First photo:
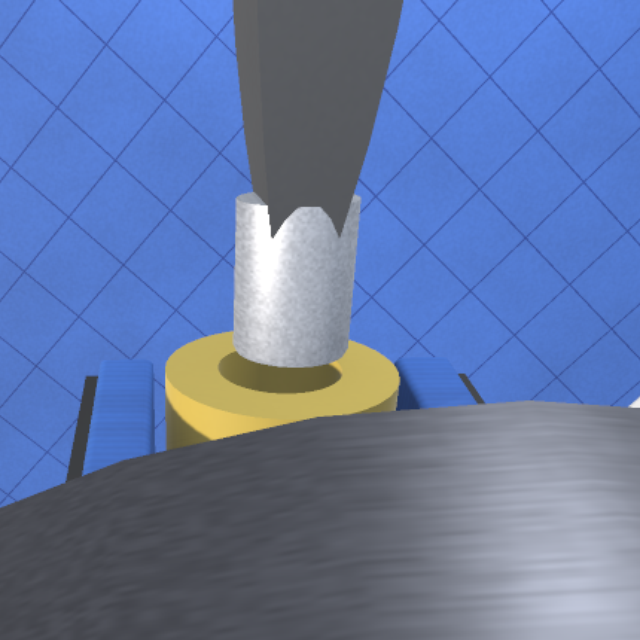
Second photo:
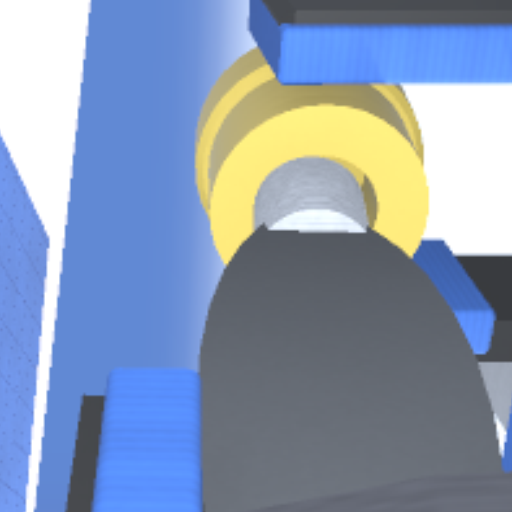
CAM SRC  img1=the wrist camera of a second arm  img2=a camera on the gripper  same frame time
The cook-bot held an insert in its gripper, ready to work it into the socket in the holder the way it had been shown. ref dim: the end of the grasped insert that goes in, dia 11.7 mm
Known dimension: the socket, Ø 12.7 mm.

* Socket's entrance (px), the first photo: (279, 367)
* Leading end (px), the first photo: (289, 348)
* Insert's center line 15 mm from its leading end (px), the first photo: (297, 200)
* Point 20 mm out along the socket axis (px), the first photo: (291, 166)
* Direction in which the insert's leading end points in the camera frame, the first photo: [0.02, 0.92, 0.40]
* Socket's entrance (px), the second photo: (318, 211)
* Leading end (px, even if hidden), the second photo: (308, 207)
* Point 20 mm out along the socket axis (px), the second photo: (336, 290)
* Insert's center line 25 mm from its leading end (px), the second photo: (318, 309)
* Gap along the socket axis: 1.6 mm
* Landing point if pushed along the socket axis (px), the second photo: (307, 201)
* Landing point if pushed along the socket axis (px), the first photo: (288, 362)

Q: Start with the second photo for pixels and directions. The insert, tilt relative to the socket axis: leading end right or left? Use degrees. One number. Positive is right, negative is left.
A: +2

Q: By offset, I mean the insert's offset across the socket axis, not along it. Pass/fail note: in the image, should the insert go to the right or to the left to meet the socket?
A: To the right

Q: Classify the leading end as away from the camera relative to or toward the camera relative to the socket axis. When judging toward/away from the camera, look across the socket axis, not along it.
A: Toward

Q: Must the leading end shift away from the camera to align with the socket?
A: Yes

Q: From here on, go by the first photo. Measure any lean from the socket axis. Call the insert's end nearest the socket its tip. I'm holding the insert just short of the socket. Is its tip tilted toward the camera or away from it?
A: Toward the camera.
